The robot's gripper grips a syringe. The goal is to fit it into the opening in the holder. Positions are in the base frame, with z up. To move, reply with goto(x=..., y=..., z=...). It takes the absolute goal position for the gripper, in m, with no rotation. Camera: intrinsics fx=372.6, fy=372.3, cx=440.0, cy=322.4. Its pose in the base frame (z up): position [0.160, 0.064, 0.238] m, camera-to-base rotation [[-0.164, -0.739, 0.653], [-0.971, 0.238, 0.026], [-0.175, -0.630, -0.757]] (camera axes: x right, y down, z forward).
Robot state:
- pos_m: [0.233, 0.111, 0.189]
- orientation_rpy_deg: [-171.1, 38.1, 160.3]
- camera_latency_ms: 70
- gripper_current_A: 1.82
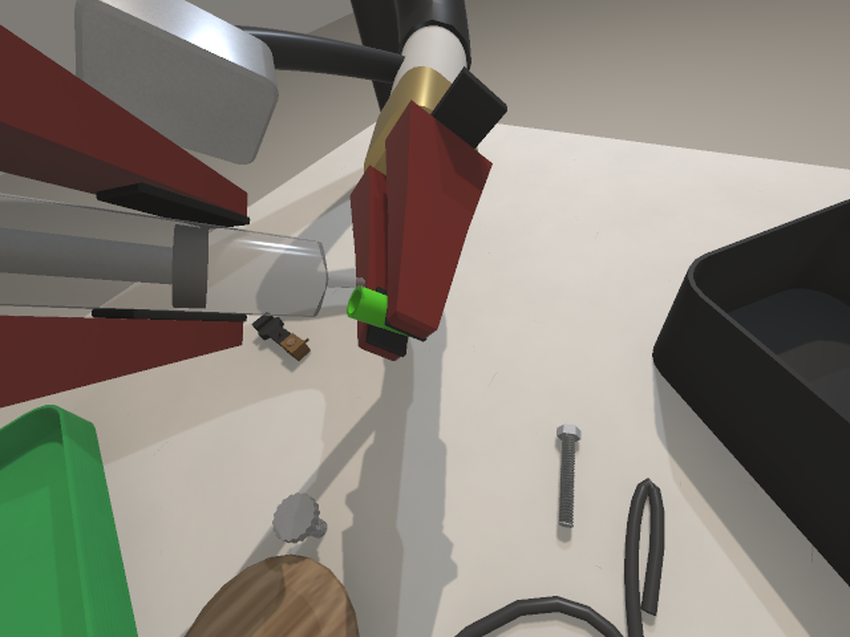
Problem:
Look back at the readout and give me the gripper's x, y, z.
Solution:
[0.233, 0.111, 0.189]
